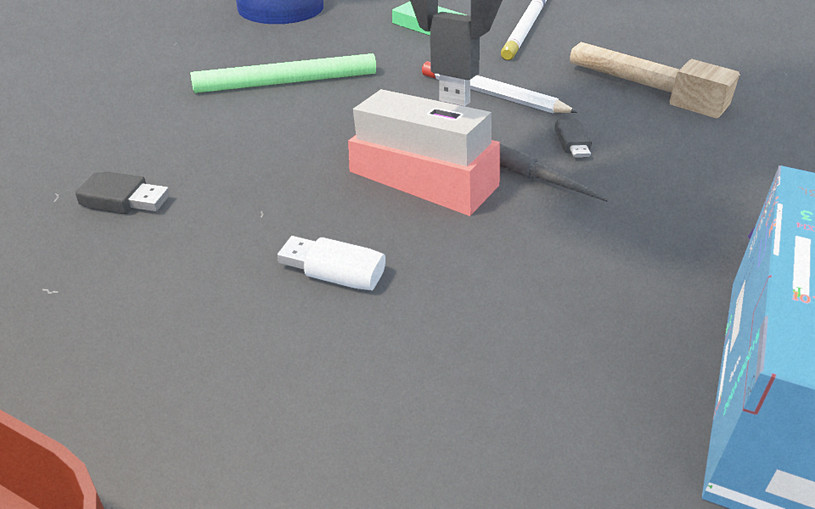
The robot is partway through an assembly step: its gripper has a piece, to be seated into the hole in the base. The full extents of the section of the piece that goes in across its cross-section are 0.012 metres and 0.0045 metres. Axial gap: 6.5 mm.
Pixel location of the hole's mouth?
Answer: [444, 114]
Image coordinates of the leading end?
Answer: [454, 101]
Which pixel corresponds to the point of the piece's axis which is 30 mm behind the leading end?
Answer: [454, 28]
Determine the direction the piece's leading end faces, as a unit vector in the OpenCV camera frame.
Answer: [0.04, 0.83, 0.56]
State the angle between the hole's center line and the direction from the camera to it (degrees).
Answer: 63.7°
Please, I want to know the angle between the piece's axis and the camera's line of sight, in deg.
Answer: 66.7°
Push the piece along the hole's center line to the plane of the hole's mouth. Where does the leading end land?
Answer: [455, 116]
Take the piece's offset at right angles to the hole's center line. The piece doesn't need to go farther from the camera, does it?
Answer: Yes, it does.
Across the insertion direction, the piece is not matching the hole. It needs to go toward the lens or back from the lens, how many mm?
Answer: Back from the lens, 3 mm.
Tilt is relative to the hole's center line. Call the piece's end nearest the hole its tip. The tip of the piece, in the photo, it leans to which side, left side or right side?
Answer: left
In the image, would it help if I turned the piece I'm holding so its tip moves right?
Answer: Yes
